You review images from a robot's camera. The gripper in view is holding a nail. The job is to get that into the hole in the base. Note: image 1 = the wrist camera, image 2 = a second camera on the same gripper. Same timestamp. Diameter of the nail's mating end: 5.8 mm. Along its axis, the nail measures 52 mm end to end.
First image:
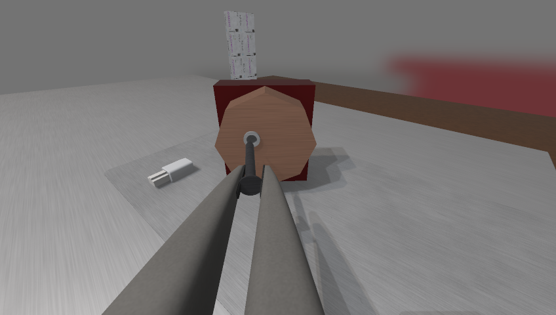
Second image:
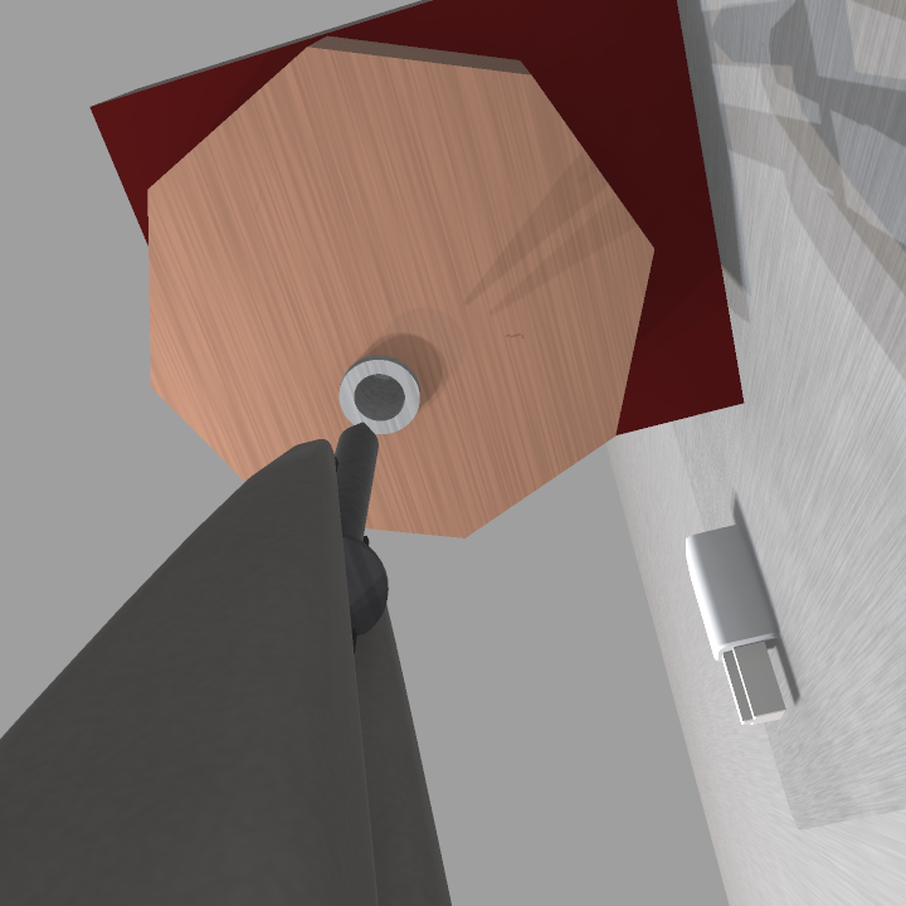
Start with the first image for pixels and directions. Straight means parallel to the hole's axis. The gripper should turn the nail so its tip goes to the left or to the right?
So the tip goes to the right.

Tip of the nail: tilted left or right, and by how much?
Left by 5°

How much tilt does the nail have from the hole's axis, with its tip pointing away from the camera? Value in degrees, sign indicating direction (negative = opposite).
-1

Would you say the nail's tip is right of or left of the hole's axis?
left

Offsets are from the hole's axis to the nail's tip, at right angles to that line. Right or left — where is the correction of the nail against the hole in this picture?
Right

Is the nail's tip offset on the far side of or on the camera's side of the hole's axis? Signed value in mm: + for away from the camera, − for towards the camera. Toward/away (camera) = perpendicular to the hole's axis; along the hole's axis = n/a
-2
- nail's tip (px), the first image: (249, 140)
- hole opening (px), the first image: (251, 139)
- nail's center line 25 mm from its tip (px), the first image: (250, 158)
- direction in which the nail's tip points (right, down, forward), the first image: [-0.13, -0.52, 0.84]
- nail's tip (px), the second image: (362, 424)
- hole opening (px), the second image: (379, 397)
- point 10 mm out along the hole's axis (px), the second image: (375, 424)
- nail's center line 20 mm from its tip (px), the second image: (351, 474)
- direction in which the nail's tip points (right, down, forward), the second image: [-0.01, -0.36, 0.93]
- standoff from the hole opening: 6 mm
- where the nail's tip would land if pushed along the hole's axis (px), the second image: (366, 407)
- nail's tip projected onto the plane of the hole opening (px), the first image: (250, 136)
